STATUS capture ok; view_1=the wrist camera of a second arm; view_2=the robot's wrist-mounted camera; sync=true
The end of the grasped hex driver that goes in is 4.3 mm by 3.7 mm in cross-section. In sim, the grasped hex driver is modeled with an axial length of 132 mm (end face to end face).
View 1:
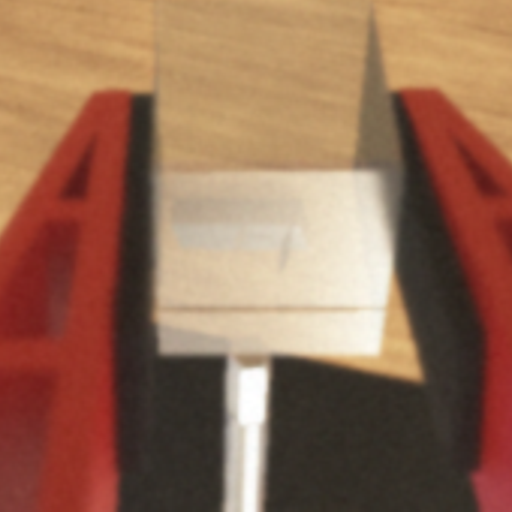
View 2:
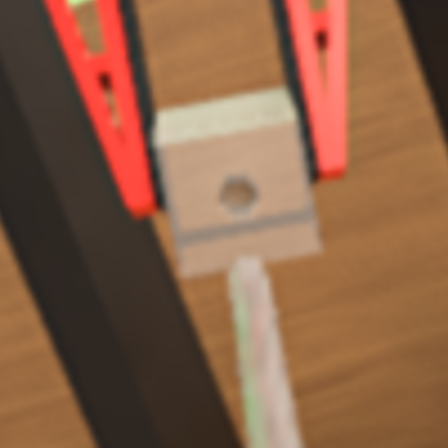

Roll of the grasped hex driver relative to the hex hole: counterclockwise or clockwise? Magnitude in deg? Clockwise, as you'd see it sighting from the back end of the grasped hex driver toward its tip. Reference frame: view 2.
Clockwise, 9 degrees

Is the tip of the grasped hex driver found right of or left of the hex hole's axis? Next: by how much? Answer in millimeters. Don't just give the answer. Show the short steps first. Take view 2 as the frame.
Tip at (247, 273), hex hole at (239, 199)
Gap along the axis ≈ 21.0 mm
Pushed straight in, it lands at (240, 228)
Its miss has a component of 1.6 px right
Scale that way ≈ 8.1 px/mm
Offset = 1.6 / 8.1 = 0.2 mm
Answer: Right, 0.2 mm

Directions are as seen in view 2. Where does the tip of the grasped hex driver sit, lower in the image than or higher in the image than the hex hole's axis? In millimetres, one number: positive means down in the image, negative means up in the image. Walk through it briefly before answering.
Tip at (247, 273), hex hole at (239, 199)
Gap along the axis ≈ 21.0 mm
Pushed straight in, it lands at (240, 228)
Its miss has a component of 28.4 px down in the image
Scale that way ≈ 7.87 px/mm
Offset = 28.4 / 7.87 = 3.6 mm
Answer: 3.6

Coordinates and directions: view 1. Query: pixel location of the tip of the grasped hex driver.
(249, 351)

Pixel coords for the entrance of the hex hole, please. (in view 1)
(262, 259)

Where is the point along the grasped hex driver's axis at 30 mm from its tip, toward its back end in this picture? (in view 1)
(244, 496)

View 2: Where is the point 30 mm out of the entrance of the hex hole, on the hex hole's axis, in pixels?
(249, 263)

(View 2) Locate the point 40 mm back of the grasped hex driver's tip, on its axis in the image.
(266, 392)

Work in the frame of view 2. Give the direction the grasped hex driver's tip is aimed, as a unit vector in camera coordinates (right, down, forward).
[-0.01, -0.22, 0.98]

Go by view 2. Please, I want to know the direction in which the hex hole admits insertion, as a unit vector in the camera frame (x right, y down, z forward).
[-0.01, -0.22, 0.98]

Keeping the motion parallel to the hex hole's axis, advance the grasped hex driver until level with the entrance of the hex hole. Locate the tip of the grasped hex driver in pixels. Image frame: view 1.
(254, 223)
